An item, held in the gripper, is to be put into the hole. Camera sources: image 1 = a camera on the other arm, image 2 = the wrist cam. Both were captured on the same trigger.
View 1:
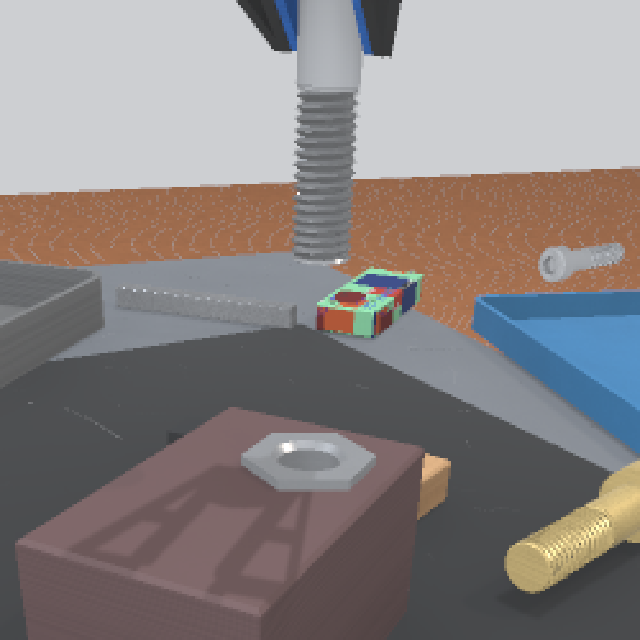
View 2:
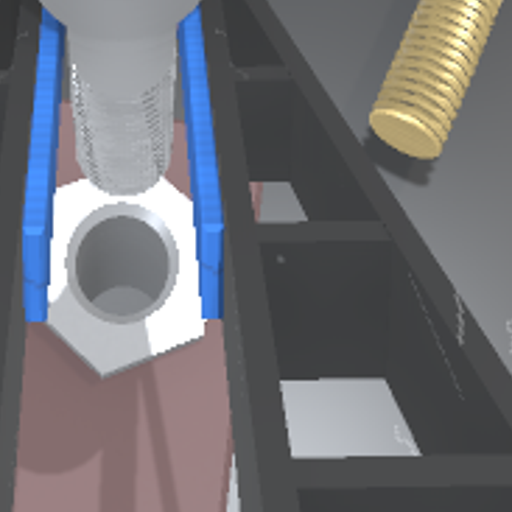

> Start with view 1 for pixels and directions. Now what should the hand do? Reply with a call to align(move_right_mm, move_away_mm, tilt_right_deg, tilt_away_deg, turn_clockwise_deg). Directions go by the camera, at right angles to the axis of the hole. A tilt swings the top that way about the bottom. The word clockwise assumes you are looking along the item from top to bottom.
align(-0.4, 0.0, 0, 0, 0)
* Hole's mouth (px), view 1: [309, 455]
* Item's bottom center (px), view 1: [320, 259]
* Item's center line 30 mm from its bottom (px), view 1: [329, 48]
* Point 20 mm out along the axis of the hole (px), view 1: [314, 347]
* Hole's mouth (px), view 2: [122, 261]
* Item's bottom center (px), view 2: [124, 150]
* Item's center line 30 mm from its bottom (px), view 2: [121, 18]
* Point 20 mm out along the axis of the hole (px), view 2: [121, 202]
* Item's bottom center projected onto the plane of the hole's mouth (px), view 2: [125, 260]
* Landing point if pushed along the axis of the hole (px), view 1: [311, 455]
